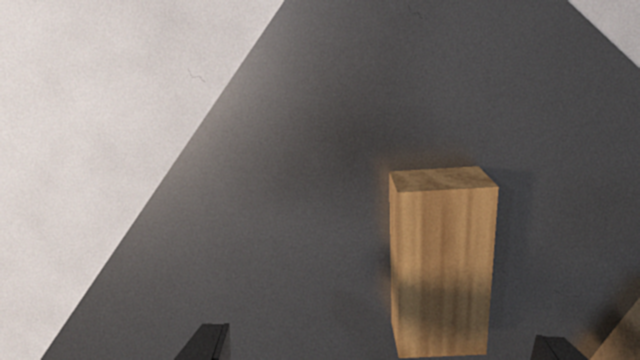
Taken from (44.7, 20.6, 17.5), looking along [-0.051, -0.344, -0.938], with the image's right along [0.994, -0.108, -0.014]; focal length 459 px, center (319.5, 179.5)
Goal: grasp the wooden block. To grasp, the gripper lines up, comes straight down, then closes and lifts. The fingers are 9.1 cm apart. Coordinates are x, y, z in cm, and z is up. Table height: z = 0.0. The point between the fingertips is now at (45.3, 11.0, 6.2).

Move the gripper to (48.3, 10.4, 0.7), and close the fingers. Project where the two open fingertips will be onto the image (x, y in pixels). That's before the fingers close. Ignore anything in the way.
(328, 255) and (547, 263)

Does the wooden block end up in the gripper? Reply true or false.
true
